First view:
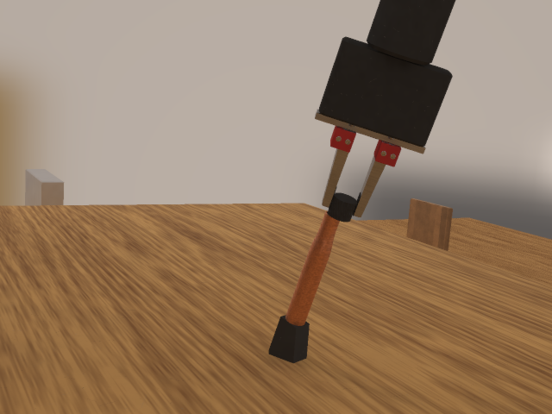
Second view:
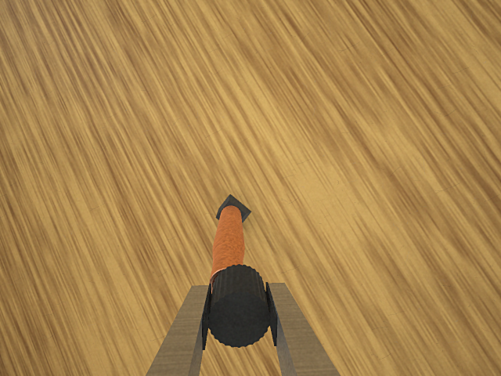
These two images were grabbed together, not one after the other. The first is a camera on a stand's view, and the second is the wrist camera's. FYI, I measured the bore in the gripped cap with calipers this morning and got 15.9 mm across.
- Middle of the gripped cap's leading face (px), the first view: [338, 216]
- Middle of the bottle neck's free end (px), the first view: [333, 214]
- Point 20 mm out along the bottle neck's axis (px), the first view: [340, 193]
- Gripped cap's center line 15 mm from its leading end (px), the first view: [344, 200]
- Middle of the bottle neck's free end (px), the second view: [226, 284]
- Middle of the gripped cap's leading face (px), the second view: [238, 287]
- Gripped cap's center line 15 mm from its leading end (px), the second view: [239, 314]
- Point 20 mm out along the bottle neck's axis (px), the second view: [224, 320]
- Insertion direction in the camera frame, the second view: [-0.07, -0.14, 0.99]
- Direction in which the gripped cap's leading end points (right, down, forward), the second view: [-0.07, -0.16, 0.98]
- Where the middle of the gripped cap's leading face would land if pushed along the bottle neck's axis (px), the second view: [238, 287]
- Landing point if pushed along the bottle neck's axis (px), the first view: [338, 216]
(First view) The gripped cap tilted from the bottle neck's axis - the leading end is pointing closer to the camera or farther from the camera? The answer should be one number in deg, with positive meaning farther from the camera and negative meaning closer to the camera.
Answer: 1.6
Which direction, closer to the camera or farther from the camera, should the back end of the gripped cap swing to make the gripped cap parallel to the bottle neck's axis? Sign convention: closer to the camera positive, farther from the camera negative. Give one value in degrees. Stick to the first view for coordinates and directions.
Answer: -1.6
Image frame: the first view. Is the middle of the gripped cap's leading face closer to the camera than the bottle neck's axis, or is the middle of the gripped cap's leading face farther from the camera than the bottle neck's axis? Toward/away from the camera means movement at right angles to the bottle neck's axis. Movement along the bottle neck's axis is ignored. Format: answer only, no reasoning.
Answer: Closer
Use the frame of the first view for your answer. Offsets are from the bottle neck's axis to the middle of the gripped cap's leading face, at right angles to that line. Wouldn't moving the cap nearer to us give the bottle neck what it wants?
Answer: No
